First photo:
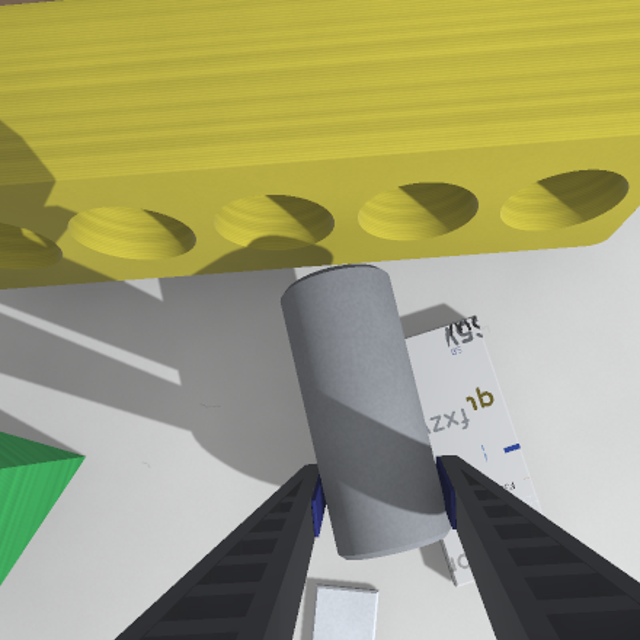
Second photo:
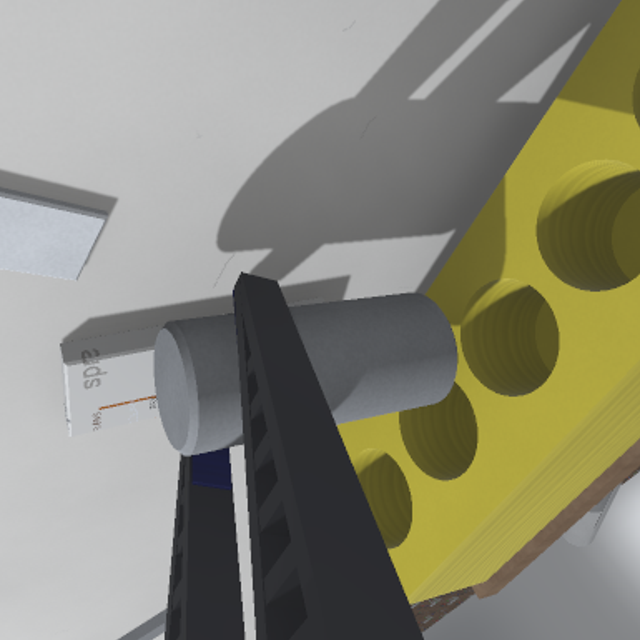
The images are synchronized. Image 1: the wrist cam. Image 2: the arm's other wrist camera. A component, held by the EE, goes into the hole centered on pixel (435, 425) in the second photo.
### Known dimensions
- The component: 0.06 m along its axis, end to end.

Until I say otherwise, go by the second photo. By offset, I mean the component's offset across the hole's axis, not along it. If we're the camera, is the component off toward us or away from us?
toward us
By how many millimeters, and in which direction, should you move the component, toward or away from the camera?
10.3 mm away from the camera
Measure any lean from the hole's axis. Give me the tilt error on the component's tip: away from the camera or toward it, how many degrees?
Toward the camera, 7.8°
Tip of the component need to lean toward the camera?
No
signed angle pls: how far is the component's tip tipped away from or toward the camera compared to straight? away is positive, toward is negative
-7.8°
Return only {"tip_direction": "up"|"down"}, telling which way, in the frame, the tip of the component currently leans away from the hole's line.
{"tip_direction": "up"}
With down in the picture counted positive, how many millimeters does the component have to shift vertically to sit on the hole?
18.2 mm
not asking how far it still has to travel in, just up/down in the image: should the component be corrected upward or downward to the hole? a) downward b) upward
a
